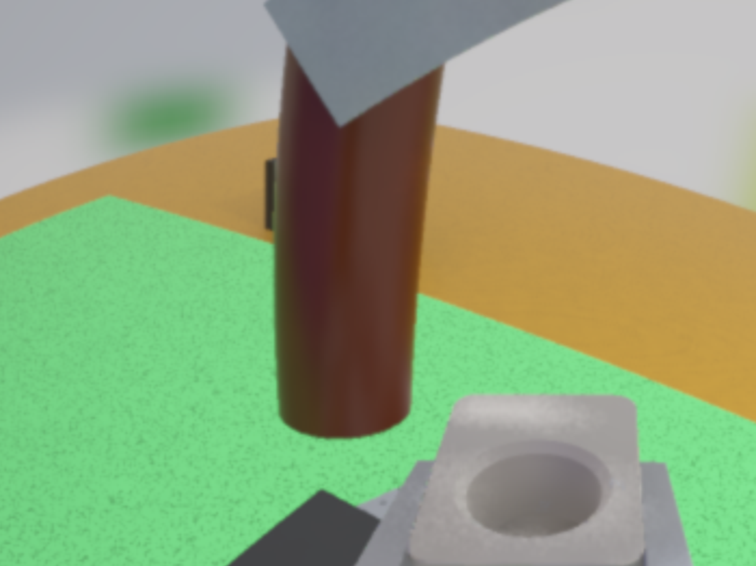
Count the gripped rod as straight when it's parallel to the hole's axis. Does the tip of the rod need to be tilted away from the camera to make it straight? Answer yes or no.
yes
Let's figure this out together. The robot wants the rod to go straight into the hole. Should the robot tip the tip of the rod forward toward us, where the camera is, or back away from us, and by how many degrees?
Back away from us, 2 degrees.
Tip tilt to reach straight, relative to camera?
2° away from the camera.
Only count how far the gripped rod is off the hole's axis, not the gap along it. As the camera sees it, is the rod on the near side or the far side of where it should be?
the far side
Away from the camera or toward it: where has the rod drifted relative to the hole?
Away from it
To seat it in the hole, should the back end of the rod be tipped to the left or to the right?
left
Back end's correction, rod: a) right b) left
b
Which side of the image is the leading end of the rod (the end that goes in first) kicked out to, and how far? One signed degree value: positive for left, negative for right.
10°
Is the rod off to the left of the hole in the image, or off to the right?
It's off to the left.
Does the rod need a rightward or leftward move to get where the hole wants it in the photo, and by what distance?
Rightward, 32.9 mm
